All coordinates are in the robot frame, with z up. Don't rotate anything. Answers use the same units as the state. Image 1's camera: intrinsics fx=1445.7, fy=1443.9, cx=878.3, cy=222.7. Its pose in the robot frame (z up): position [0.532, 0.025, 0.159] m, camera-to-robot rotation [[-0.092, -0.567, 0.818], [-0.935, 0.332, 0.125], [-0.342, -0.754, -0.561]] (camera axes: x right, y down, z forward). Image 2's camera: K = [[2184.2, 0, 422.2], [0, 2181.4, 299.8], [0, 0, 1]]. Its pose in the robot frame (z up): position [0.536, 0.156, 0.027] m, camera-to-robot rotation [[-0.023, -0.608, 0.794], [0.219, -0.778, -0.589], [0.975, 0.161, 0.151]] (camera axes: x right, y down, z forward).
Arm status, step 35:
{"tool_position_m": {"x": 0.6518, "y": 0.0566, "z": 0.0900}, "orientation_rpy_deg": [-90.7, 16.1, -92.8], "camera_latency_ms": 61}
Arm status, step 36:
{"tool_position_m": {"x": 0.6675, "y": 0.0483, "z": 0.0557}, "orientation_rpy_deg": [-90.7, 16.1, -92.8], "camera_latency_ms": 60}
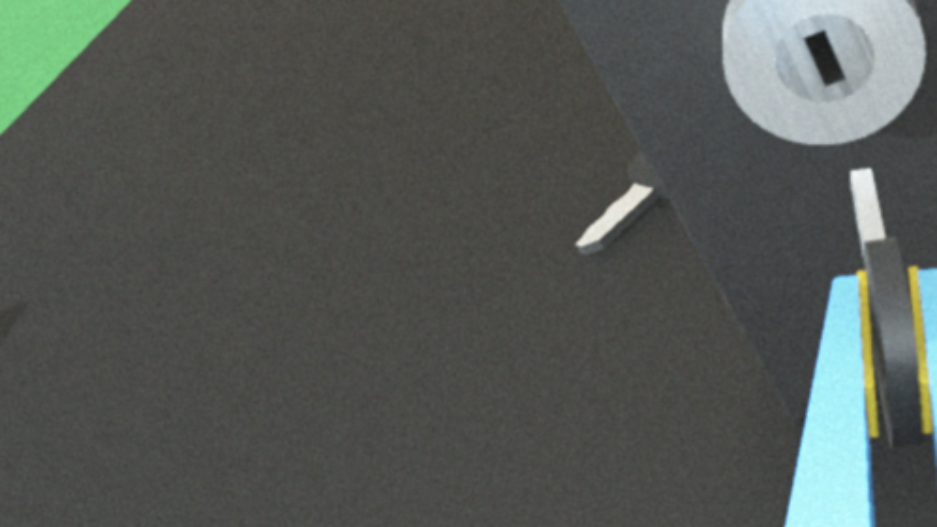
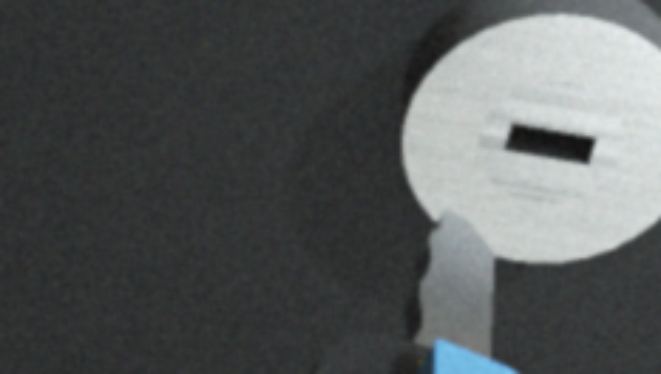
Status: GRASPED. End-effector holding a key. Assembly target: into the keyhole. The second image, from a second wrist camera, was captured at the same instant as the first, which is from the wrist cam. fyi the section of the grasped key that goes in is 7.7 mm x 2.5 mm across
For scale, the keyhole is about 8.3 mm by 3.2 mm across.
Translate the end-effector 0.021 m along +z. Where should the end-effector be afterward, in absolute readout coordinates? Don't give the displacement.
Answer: {"x": 0.6675, "y": 0.0483, "z": 0.0767}

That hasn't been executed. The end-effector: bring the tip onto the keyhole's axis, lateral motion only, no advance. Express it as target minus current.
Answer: {"x": 0.0000, "y": 0.0000, "z": 0.0102}

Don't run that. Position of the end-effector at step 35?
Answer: {"x": 0.6518, "y": 0.0566, "z": 0.0900}
